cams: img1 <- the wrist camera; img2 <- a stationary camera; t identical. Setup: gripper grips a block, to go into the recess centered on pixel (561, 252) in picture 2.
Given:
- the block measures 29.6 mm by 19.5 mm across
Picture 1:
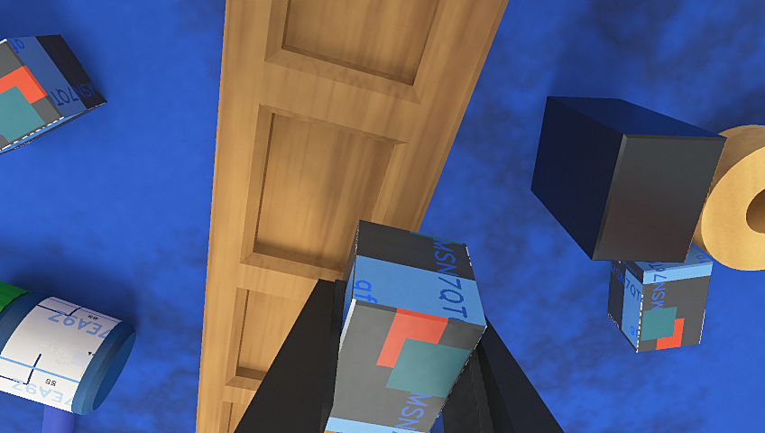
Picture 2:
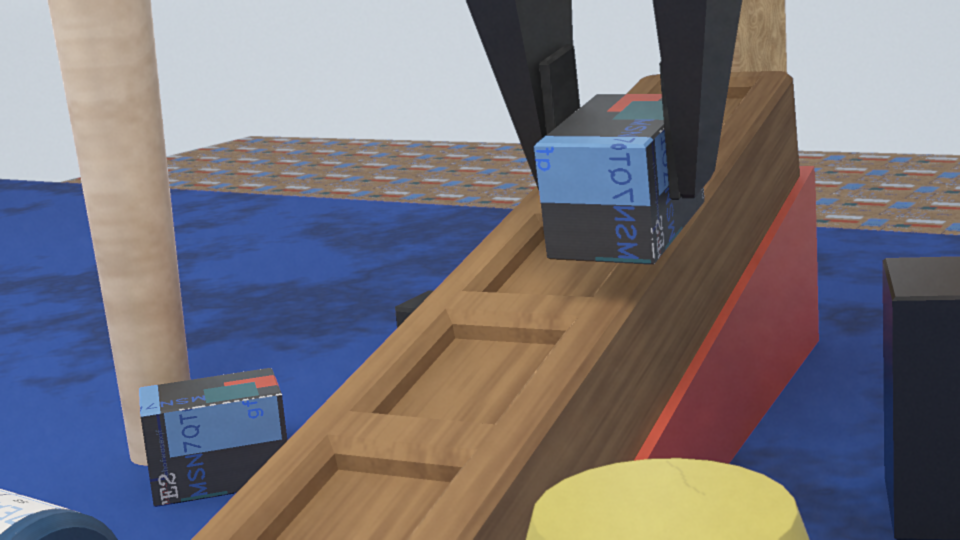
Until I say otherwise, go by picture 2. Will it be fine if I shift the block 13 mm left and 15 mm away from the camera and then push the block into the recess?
No. Swing the block's tail end 2° toward the camera, pivoting on its leading end. Then make that move, and guide it straight in.
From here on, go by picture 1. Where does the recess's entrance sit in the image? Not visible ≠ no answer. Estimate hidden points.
(316, 208)
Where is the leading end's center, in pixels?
(390, 292)
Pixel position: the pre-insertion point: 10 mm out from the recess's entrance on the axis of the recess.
(307, 240)
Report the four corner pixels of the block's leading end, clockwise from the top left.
(361, 220), (462, 243), (414, 351), (328, 334)
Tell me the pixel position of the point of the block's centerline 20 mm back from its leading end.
(392, 377)
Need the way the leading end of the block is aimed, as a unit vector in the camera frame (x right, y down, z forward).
[0.00, -0.54, 0.84]
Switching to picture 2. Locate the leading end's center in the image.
(628, 231)
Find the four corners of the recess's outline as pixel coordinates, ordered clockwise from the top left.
(540, 217), (642, 219), (586, 291), (475, 286)
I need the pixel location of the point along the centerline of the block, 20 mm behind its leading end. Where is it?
(618, 123)
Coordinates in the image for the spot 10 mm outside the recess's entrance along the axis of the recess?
(554, 203)
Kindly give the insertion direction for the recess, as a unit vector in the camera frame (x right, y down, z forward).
[0.16, 0.90, 0.40]
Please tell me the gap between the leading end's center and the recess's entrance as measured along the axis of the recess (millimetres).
9 mm
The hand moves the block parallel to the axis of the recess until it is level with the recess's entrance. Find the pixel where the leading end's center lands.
(634, 275)
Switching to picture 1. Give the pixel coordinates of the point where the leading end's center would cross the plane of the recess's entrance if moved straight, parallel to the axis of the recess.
(391, 262)
